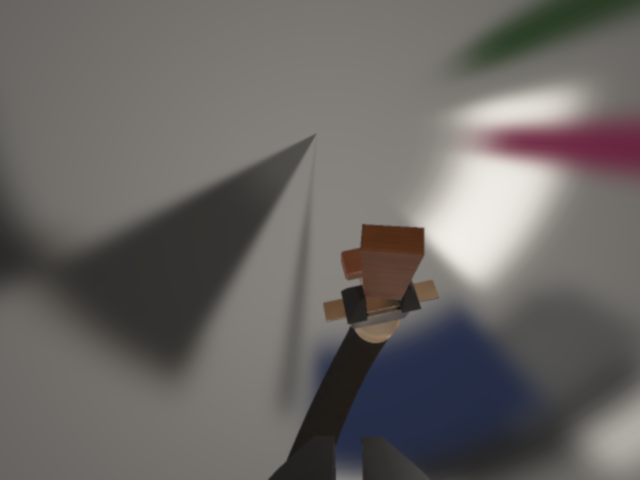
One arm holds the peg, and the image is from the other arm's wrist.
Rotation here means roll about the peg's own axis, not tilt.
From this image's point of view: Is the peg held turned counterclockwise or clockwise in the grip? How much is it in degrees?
18 deg clockwise
